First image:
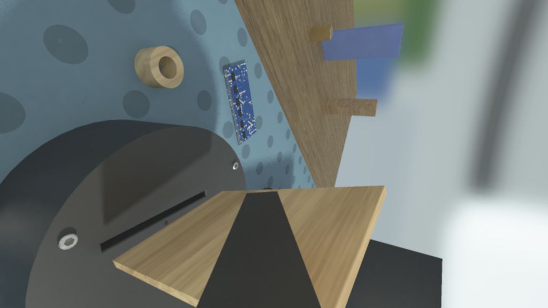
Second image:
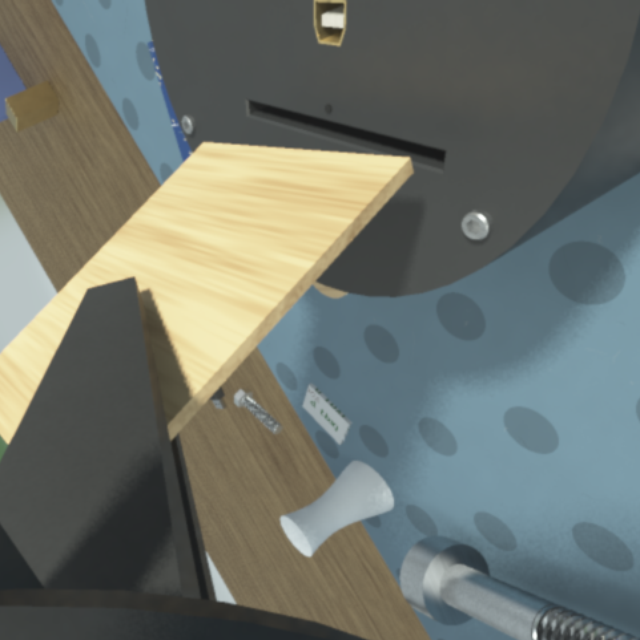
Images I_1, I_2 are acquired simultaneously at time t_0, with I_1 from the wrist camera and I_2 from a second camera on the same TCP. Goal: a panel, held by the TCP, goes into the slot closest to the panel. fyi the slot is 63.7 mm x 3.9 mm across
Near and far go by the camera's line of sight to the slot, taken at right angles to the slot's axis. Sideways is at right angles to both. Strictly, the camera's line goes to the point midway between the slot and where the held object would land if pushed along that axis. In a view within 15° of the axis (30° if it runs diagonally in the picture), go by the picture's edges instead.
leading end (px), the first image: (179, 221)
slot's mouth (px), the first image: (165, 214)
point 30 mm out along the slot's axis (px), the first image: (206, 229)
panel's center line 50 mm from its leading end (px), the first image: (246, 229)
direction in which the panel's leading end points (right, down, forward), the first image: [-0.78, 0.12, 0.61]
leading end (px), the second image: (291, 154)
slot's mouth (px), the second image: (328, 130)
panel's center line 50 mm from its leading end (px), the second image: (150, 303)
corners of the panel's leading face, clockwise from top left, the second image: (204, 141), (410, 157), (414, 171), (209, 152)
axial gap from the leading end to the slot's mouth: 0.013 m
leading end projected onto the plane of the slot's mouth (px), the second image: (333, 132)
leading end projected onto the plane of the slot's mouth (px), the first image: (162, 215)
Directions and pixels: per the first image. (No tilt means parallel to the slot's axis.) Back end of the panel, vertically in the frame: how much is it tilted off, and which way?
7°, up
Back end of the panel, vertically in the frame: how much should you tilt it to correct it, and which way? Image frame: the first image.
7°, down
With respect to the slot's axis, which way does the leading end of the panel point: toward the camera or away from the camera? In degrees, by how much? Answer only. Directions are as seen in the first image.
away, 17°
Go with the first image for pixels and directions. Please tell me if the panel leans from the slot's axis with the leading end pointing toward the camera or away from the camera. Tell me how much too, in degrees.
away, 17°
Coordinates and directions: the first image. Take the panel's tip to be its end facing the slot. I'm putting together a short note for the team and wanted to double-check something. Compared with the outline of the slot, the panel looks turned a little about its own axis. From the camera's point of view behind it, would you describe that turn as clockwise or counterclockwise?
Counterclockwise
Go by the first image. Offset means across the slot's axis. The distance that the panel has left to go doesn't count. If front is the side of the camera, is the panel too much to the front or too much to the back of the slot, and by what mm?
Too much to the front, 1 mm.
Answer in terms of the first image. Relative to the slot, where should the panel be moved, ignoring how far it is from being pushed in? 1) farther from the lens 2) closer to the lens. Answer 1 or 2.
1
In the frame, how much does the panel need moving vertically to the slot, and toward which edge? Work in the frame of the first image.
1 mm, toward the top edge
